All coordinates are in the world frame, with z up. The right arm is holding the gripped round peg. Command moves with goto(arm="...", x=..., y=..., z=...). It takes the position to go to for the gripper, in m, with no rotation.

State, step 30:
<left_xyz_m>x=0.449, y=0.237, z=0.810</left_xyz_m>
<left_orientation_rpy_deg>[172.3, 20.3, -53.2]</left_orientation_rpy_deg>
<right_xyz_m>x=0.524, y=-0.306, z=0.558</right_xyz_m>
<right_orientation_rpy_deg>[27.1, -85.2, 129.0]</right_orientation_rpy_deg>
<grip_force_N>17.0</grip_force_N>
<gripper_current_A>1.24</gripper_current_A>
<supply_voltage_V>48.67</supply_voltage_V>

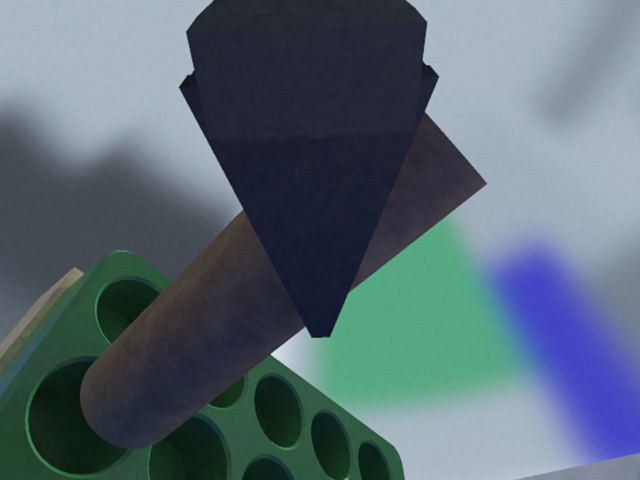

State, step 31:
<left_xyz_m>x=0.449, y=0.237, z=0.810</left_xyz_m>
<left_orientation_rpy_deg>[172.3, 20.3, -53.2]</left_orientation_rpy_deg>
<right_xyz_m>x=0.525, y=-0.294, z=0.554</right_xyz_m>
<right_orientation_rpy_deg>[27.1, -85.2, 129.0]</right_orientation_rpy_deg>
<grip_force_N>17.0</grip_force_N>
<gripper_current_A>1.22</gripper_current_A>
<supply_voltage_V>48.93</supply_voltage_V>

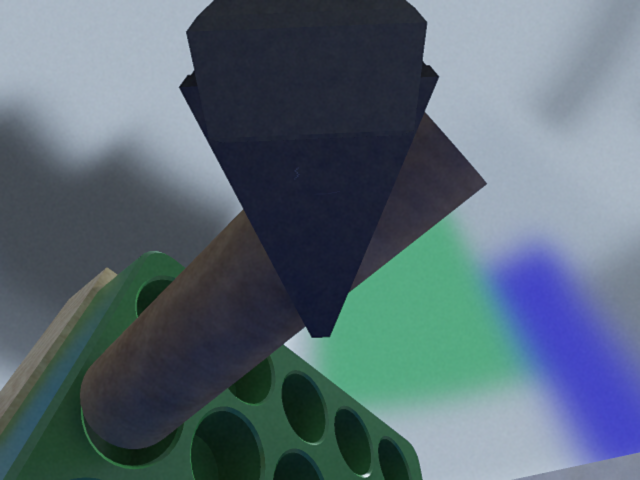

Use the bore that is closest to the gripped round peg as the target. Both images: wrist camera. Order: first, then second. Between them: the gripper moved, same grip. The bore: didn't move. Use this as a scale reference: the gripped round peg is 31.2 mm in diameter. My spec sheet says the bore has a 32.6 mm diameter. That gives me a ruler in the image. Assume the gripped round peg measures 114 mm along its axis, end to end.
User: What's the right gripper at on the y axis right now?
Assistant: -0.294

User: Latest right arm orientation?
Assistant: [27.1, -85.2, 129.0]

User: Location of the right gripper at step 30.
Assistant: x=0.524, y=-0.306, z=0.558

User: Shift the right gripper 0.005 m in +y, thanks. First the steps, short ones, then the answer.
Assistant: Now at x=0.525, y=-0.294, z=0.554
Move by x=0.000, y=0.005, z=0.000
x: 0.525 + 0.000 = 0.525
y: -0.294 + 0.005 = -0.289
z: 0.554 + 0.000 = 0.554
So: goto(arm="right", x=0.525, y=-0.289, z=0.554)
